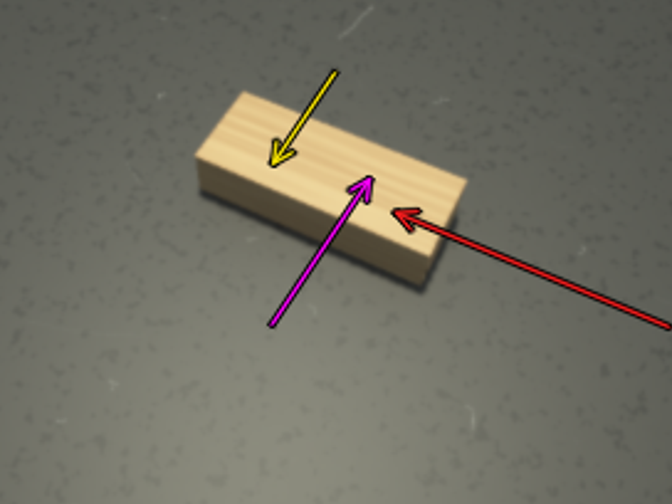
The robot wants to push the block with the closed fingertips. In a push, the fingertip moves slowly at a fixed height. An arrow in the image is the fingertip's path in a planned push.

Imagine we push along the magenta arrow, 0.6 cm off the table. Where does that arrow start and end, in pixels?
From (271, 325) to (369, 179)

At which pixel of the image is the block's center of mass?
(328, 184)

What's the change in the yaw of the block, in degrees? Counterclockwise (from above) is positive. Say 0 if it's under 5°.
28
